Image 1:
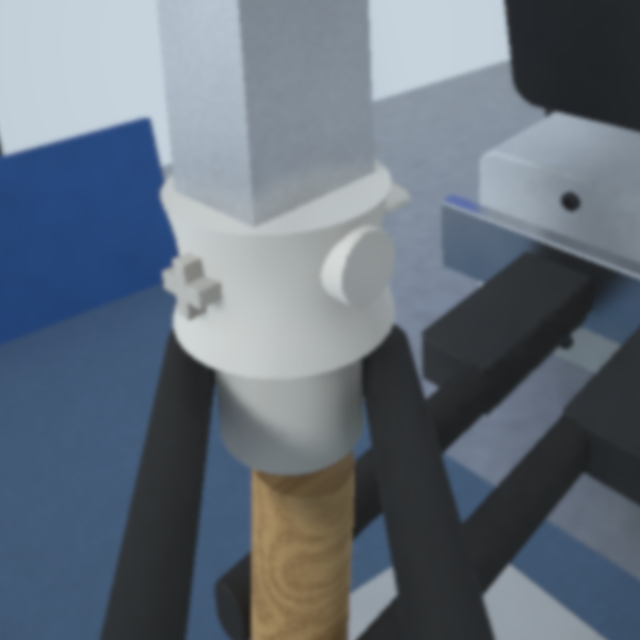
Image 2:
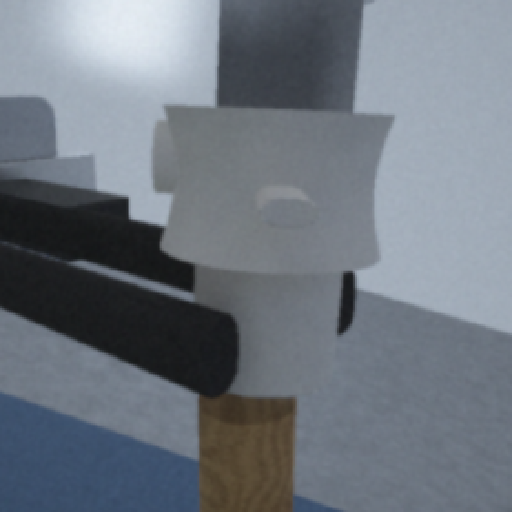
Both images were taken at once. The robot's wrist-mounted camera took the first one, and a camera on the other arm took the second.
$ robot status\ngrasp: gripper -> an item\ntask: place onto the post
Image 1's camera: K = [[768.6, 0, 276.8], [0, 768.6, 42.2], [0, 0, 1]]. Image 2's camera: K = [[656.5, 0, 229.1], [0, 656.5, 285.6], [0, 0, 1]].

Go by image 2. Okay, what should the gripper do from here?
Swing the item's back end 2 deg left and 3 deg toward the camera, pivoting on its leading end. Move the item 2 mm left. Then guide it straight on.
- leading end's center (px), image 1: [291, 421]
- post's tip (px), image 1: [303, 457]
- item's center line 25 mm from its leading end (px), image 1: [280, 257]
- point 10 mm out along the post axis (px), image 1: [304, 394]
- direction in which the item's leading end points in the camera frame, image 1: [0.06, 0.97, 0.22]
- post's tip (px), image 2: [247, 399]
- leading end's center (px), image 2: [262, 369]
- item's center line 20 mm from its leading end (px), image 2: [270, 230]
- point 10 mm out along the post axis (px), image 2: [247, 335]
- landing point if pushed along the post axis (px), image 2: [261, 399]
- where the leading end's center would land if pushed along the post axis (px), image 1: [291, 450]

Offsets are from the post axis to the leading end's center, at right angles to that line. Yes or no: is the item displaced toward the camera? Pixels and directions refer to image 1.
No

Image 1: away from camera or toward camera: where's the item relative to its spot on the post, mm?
away from camera, 1 mm
